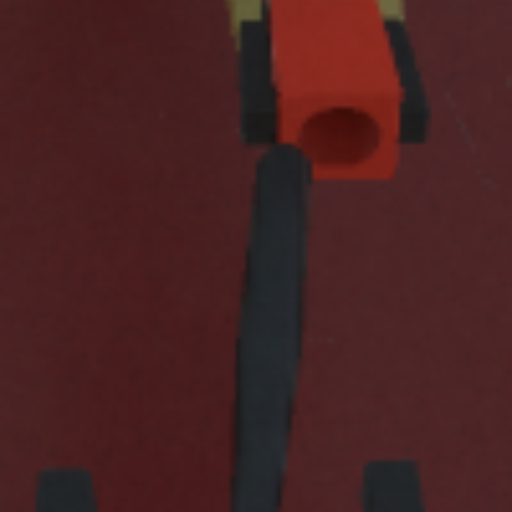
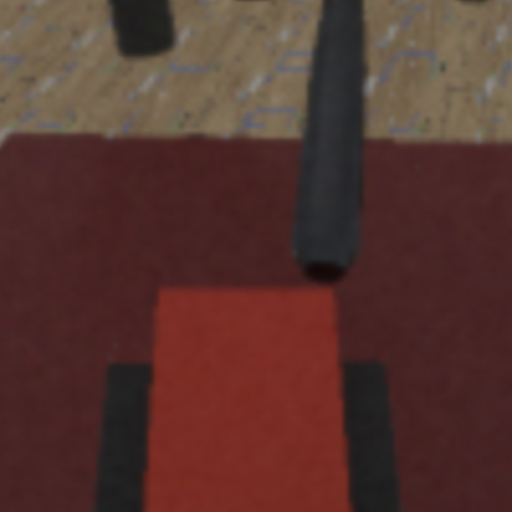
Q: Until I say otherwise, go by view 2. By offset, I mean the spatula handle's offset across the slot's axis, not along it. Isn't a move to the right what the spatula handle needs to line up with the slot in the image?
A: No
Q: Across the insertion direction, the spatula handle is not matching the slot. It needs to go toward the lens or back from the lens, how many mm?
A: Back from the lens, 2 mm.
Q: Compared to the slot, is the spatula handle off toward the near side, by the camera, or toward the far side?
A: Toward the near side, 2 mm.
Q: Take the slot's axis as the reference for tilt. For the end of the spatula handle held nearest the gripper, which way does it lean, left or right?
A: right
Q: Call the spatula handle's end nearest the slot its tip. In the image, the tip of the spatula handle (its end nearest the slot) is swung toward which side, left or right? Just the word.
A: left
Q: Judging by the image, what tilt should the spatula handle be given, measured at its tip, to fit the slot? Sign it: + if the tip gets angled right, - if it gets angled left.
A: 6°
